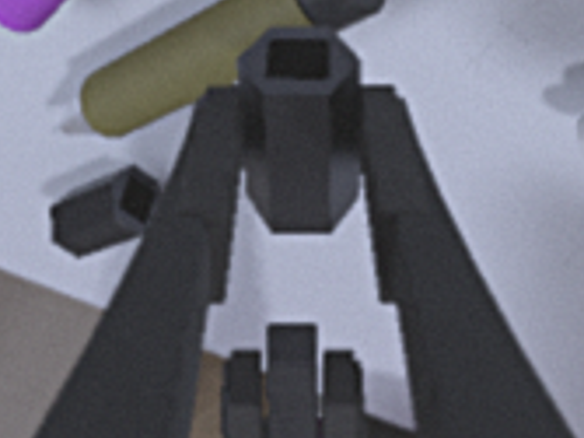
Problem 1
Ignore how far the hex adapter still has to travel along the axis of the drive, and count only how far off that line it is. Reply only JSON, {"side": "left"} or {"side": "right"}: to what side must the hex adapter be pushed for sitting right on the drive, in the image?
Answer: {"side": "left"}
